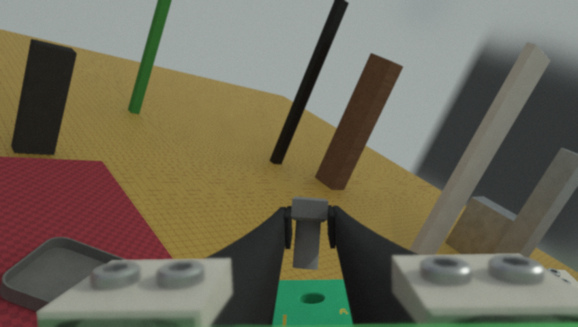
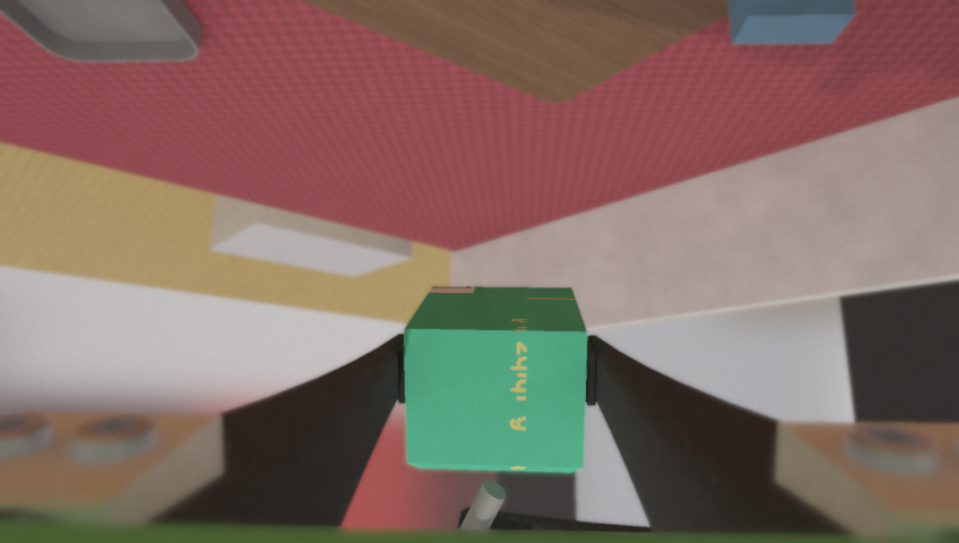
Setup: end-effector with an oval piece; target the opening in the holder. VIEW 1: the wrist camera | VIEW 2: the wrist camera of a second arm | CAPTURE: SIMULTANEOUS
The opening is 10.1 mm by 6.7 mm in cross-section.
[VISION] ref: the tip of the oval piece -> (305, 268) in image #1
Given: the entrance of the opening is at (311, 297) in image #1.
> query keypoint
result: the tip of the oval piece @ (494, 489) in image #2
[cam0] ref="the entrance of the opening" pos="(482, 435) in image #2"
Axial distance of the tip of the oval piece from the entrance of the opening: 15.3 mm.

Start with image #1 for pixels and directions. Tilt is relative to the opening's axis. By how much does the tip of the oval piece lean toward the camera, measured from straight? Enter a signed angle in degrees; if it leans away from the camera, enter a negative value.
27°

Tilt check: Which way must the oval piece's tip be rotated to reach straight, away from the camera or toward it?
The tip must be rotated 27° away from the camera.

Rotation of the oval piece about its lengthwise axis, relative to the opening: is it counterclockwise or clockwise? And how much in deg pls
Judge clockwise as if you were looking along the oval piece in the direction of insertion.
0°

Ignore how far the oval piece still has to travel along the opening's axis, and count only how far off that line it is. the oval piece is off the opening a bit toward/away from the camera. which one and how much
toward, 3 mm

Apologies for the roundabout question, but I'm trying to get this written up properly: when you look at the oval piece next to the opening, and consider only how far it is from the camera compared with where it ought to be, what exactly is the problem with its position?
It's too close to the camera

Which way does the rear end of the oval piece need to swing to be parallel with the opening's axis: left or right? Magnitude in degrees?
Left, 6°

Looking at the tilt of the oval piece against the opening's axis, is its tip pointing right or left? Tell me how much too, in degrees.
Left, 6°

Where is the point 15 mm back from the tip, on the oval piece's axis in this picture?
(307, 229)

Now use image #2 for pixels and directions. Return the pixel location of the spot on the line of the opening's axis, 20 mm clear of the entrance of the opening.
(482, 510)

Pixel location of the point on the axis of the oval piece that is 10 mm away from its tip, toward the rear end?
(476, 523)

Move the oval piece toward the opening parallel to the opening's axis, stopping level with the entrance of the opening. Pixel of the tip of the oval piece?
(495, 432)

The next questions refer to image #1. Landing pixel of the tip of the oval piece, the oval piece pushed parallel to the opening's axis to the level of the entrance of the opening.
(306, 302)
